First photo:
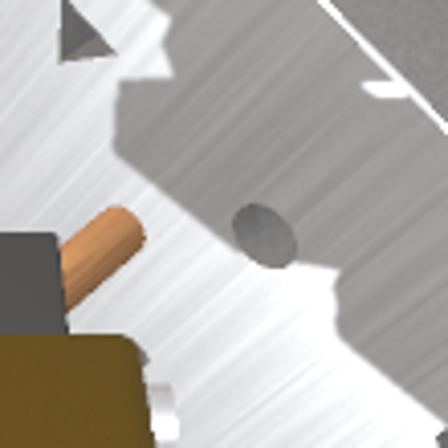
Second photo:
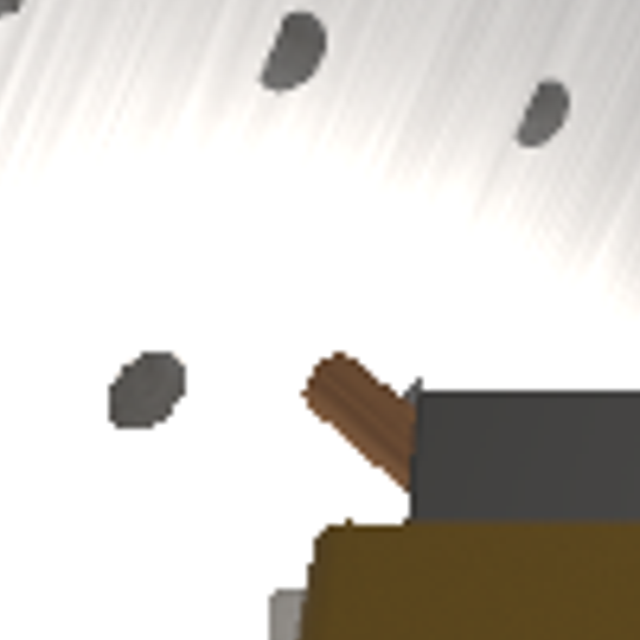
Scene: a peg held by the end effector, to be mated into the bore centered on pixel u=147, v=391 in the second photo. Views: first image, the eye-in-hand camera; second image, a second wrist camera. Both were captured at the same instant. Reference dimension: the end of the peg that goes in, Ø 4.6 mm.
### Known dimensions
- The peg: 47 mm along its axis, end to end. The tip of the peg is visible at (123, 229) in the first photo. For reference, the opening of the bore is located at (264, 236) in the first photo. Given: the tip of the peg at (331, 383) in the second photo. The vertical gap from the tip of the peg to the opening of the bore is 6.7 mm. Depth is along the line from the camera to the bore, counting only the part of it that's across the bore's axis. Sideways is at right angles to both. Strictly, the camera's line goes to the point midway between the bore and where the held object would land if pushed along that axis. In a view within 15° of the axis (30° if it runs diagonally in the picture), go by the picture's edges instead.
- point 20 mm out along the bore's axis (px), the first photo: (133, 361)
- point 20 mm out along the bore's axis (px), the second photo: (320, 554)
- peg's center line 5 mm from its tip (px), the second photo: (376, 421)
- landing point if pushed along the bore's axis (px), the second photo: (274, 335)
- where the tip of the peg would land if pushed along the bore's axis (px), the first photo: (165, 193)

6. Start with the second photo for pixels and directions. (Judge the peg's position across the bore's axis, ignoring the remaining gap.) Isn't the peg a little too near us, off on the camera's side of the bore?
No

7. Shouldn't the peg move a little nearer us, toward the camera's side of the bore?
Yes
